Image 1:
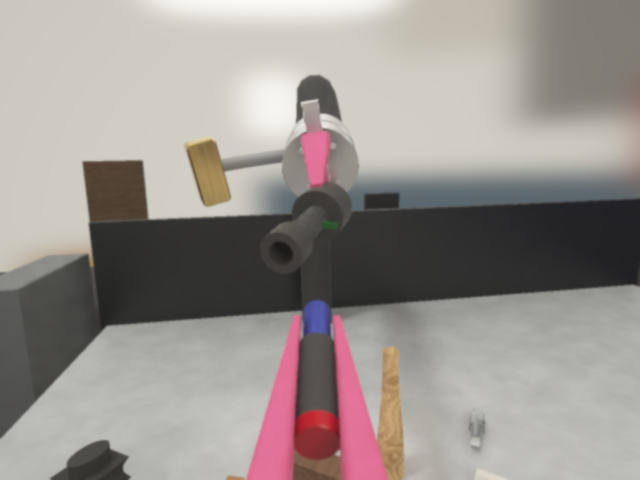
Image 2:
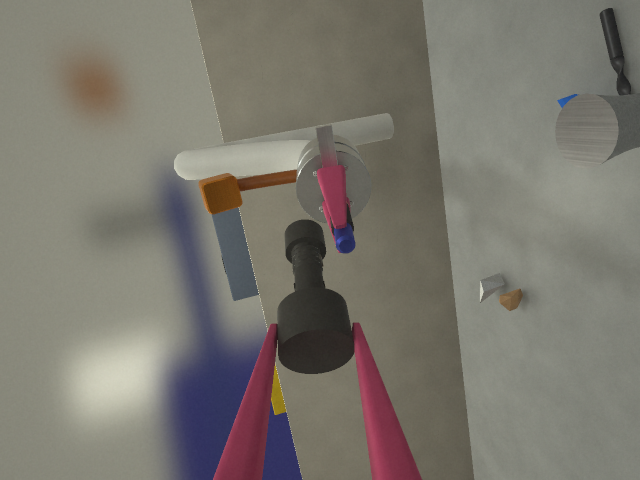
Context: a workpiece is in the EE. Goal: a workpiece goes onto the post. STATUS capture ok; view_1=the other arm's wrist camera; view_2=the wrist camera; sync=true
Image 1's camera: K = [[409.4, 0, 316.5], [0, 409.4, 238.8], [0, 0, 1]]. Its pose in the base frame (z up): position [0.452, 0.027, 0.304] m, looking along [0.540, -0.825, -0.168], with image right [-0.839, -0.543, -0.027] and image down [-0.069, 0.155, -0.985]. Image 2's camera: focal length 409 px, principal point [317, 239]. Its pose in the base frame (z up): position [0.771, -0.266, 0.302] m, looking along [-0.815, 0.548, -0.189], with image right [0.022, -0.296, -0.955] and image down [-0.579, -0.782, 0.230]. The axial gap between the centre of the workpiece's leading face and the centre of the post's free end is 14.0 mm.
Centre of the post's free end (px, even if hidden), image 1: [317, 308]
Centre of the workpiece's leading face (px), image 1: [280, 253]
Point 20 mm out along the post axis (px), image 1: [317, 287]
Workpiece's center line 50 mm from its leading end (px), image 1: [313, 221]
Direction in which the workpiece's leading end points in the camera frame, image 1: [-0.31, 0.36, -0.88]
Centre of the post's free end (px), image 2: [345, 245]
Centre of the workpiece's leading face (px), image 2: [303, 234]
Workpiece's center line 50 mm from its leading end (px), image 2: [311, 299]
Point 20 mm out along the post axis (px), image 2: [348, 259]
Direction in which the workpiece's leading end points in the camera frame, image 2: [-0.09, -0.65, 0.75]
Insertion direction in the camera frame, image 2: [-0.01, -0.39, 0.92]
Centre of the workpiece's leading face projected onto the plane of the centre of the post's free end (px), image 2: [304, 225]
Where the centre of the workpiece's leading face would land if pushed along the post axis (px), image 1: [278, 266]
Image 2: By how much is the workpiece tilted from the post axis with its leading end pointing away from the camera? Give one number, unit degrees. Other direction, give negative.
-18.0
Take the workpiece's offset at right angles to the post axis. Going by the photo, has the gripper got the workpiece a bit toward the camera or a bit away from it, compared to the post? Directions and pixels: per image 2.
A bit toward the camera, 15.9 mm.
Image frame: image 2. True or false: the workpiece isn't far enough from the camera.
True
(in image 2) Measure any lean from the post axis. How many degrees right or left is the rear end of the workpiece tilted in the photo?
3.3° right.
